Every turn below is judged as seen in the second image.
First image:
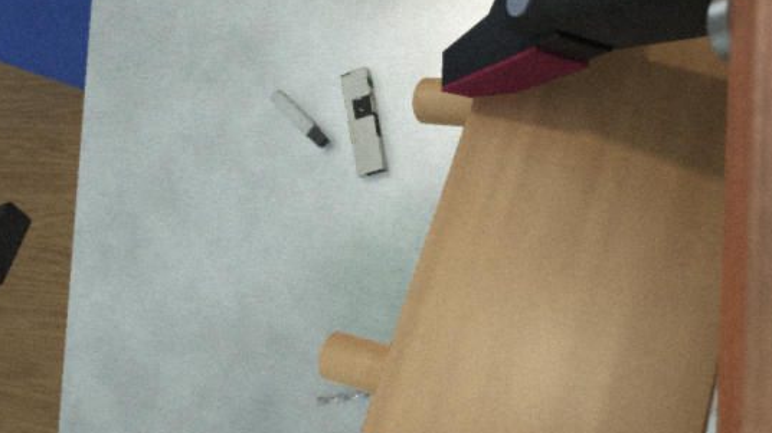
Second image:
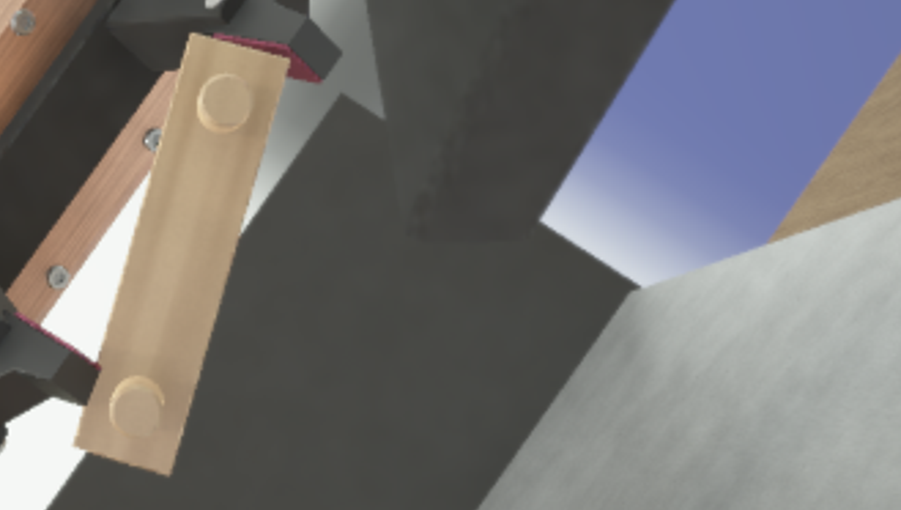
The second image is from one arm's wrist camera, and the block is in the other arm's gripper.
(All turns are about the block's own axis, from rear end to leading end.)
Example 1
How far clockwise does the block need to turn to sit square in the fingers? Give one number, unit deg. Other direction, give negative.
19.2
